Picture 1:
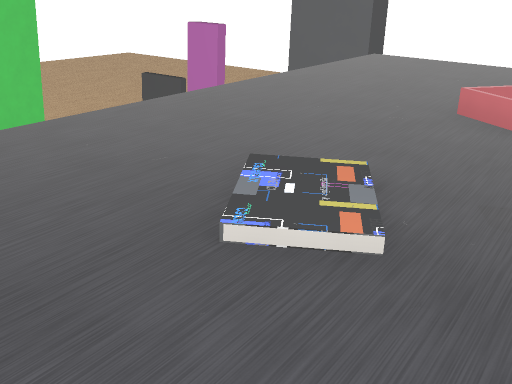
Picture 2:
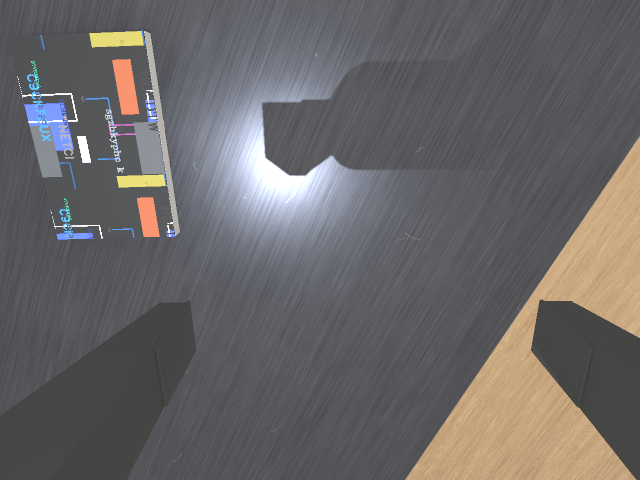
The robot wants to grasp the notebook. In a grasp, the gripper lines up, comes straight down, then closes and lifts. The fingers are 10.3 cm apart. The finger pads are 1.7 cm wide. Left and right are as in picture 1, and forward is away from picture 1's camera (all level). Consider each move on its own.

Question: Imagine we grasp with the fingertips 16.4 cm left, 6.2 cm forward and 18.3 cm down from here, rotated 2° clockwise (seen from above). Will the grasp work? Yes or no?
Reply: Yes

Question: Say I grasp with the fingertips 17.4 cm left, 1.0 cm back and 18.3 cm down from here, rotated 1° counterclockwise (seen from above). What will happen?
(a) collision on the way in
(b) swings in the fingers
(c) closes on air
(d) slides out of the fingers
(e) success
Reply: e

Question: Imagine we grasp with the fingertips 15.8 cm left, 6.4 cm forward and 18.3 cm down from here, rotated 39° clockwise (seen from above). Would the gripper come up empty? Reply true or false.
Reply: true

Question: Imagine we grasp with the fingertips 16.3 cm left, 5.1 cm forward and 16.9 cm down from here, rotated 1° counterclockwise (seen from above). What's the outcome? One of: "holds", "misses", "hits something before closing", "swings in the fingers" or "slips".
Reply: misses

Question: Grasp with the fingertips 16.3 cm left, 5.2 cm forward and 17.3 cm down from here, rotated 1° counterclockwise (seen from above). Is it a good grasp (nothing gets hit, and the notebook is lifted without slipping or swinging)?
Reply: No.

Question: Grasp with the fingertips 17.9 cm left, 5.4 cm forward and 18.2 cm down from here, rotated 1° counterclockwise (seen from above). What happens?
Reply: A finger hits the notebook on the way in.

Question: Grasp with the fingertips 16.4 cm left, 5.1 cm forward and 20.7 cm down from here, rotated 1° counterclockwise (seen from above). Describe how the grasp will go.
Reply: A finger hits the table on the way in.

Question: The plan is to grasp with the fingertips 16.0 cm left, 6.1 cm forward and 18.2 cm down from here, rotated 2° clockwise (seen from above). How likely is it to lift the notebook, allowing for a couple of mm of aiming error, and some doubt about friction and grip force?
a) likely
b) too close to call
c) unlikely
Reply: a
